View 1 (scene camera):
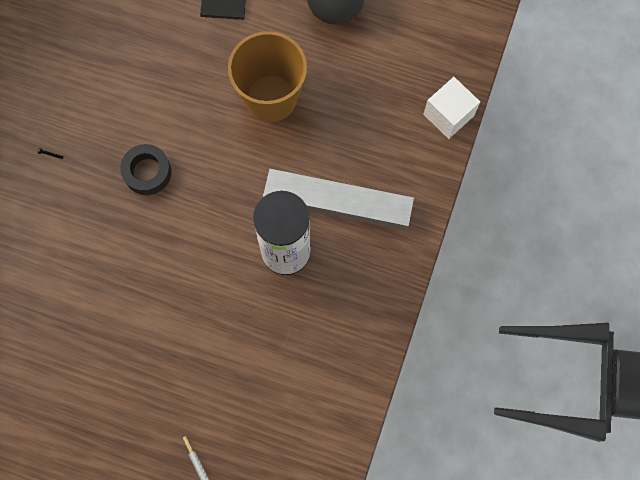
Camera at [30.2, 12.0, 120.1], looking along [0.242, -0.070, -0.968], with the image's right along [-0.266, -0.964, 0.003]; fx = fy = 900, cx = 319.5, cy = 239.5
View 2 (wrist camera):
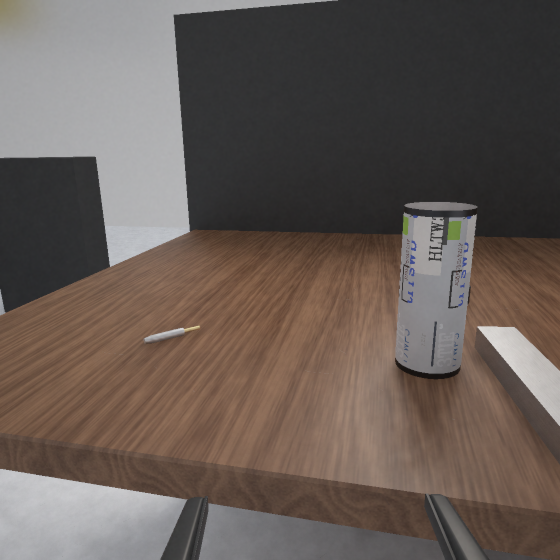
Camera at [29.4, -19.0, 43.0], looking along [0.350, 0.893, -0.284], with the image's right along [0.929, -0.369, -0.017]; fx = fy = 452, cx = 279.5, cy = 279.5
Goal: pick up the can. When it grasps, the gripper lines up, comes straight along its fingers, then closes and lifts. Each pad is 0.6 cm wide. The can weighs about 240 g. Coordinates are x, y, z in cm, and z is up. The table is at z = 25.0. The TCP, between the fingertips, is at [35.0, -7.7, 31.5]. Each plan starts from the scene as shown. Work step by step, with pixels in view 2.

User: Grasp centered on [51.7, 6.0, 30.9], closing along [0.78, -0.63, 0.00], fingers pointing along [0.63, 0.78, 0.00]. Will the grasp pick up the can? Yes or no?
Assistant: Open fingertips: [387, 309] and [491, 318]
Their height above the table: 5.9 cm
Way in: clear.
Between the pads: nothing. They close 0.9 cm short of it.
Answer: No

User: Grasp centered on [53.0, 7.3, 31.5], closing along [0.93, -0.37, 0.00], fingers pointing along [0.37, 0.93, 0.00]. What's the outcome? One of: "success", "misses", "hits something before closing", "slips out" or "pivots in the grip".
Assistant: Open fingertips: [392, 299] and [487, 297]
Their height above the table: 6.5 cm
Way in: clear.
The fingers overlap it by 0.8 cm from their tips.
They meet a corner or a slope.
That's too steep for friction to hold.
Answer: slips out

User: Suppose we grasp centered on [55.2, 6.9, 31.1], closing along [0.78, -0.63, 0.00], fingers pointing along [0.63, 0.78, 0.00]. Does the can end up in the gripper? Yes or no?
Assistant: Open fingertips: [417, 297] and [517, 304]
Their height above the table: 6.1 cm
Way in: a finger hits the can at [417, 300].
Answer: No

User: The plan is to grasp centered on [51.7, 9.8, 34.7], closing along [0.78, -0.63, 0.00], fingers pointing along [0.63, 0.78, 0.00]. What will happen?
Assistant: Open fingertips: [362, 250] and [458, 255]
Their height above the table: 9.7 cm
Way in: a finger hits the can at [459, 262].
Answer: A finger hits the can on the way in.
